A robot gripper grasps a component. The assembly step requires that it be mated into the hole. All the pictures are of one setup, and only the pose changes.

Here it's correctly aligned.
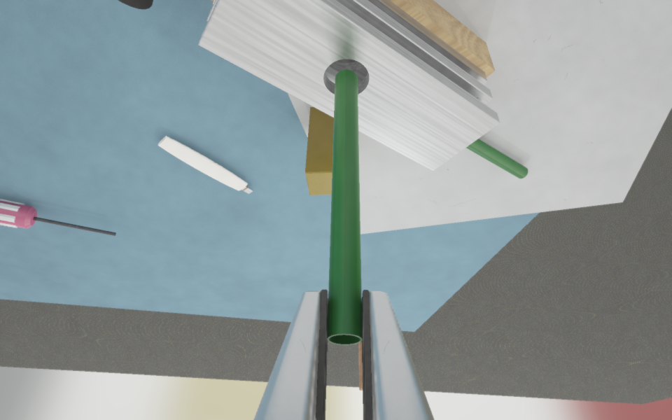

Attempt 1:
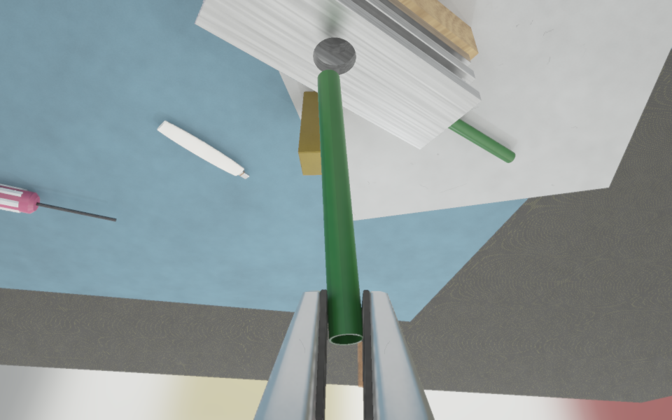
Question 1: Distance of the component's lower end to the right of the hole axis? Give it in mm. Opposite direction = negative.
-2.1

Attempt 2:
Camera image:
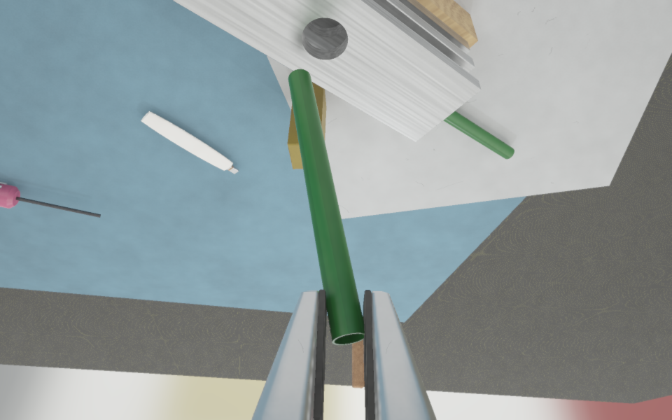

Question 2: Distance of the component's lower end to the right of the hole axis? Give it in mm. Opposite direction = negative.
-8.9
